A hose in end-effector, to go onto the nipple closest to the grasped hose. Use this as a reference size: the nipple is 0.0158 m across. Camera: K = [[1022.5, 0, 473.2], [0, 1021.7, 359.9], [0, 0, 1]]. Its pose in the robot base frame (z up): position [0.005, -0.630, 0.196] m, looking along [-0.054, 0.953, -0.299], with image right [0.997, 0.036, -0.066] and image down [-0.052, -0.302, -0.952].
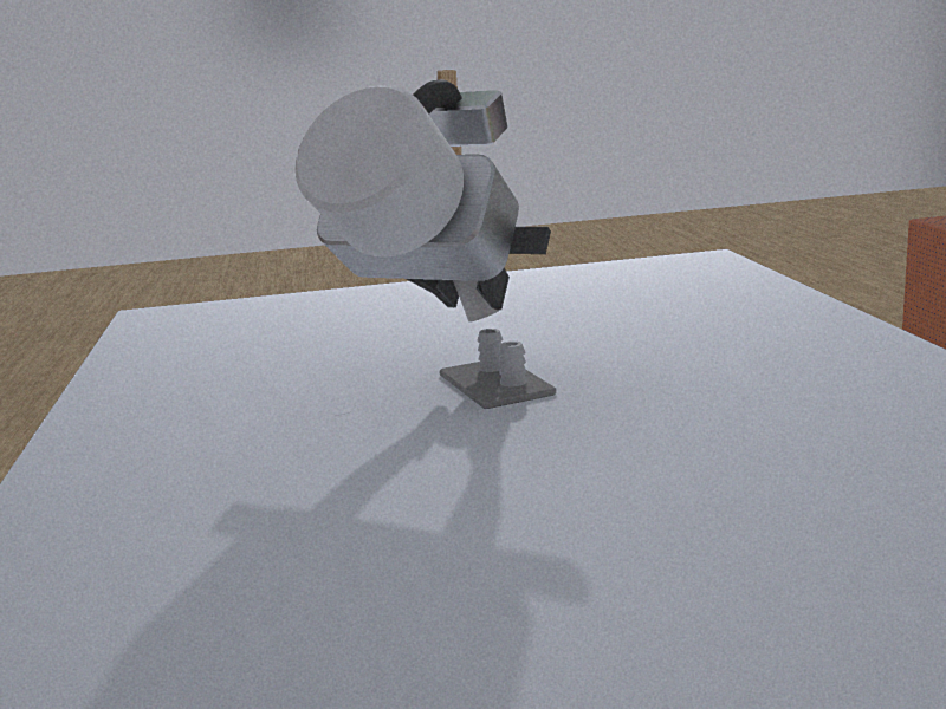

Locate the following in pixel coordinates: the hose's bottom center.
(484, 316)
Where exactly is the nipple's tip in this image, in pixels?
(489, 331)
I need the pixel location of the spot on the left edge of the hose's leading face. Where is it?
(468, 322)
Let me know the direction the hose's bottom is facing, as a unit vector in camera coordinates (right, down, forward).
[0.35, 0.93, 0.14]
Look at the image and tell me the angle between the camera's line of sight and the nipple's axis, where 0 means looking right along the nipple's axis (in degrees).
74
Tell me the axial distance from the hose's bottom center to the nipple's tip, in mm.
7.5
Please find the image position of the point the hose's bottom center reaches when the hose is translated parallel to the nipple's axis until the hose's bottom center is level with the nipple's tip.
(484, 328)
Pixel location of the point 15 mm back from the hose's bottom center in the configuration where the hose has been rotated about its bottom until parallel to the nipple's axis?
(482, 292)
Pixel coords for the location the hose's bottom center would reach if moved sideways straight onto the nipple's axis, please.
(488, 319)
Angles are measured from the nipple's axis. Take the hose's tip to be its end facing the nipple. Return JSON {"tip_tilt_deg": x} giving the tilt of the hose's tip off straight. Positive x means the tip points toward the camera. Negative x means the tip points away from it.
{"tip_tilt_deg": 9}
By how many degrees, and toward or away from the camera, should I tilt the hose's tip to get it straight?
9 degrees, away from the camera.
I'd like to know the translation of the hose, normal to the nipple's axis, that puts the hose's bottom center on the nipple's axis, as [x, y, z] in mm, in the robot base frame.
[3.0, -7.3, 0.0]
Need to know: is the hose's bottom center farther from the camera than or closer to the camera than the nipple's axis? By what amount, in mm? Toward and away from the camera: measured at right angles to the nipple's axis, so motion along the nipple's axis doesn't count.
Can't tell exactly from this view: probably between 1.0 mm farther and 12.0 mm farther. I'd look again from closer, or from another side.
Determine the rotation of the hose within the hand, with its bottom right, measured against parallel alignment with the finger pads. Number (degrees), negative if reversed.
+18
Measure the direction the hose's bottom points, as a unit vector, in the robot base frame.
[0.29, -0.14, -0.95]
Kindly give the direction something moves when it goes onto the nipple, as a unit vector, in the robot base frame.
[0.00, 0.00, -1.00]
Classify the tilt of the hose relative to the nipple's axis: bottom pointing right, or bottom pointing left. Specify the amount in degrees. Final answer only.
17° right
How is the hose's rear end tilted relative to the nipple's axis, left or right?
left
